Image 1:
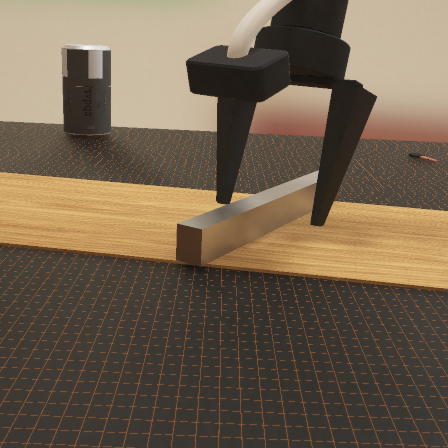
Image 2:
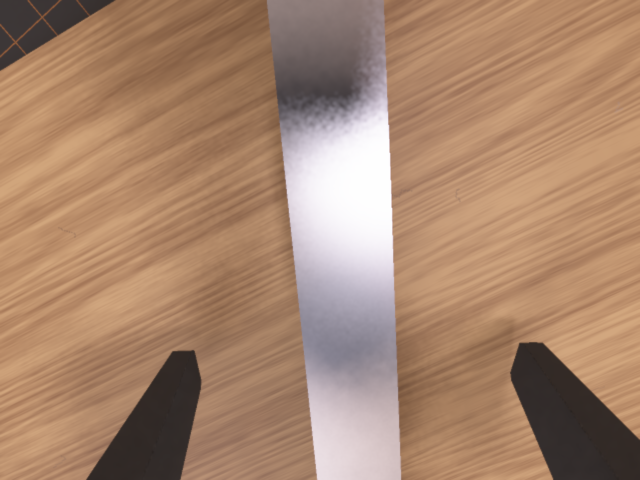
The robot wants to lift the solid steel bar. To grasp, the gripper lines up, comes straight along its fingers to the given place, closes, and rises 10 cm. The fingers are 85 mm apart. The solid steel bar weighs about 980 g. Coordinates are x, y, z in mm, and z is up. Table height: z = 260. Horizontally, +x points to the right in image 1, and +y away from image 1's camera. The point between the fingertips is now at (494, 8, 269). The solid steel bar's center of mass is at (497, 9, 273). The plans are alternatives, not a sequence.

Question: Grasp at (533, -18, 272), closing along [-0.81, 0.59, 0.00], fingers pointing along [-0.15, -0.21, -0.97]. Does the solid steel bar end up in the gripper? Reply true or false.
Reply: false

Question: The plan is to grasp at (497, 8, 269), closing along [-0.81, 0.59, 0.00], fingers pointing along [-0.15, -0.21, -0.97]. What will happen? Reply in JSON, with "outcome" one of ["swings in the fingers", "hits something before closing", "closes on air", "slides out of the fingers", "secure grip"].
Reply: {"outcome": "secure grip"}

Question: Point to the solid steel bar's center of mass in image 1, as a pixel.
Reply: (271, 208)

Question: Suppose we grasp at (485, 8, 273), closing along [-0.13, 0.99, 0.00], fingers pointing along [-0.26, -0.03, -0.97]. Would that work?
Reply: No

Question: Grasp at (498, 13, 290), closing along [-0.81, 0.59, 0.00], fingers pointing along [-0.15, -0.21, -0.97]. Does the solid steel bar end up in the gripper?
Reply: No.

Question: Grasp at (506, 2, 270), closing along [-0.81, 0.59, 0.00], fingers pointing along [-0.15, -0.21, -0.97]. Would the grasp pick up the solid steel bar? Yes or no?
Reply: Yes
